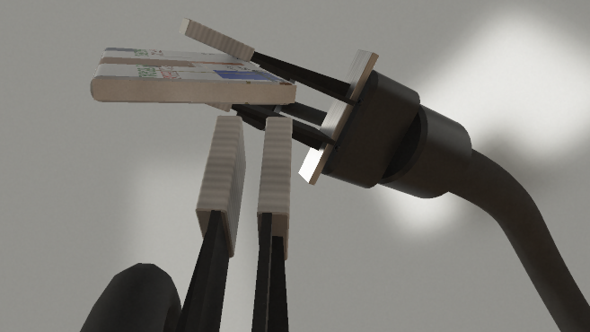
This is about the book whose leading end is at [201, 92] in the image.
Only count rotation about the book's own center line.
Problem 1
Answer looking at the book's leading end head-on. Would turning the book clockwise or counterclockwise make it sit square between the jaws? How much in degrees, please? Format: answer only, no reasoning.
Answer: 19 deg clockwise
